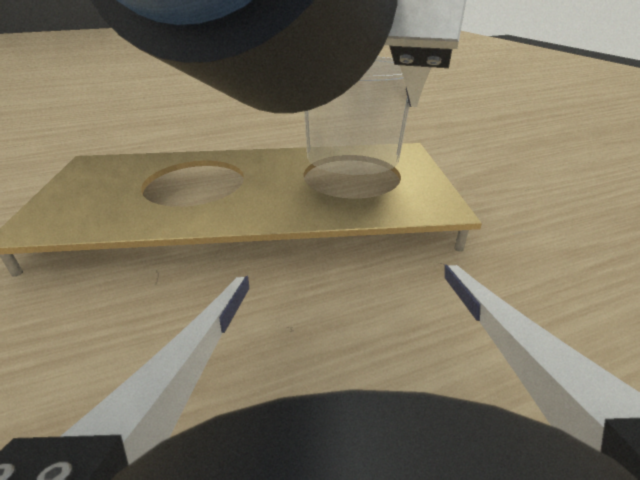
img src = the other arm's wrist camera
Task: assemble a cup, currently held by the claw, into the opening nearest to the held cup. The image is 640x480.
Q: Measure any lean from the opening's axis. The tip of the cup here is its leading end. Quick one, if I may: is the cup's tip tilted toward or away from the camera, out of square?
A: Toward
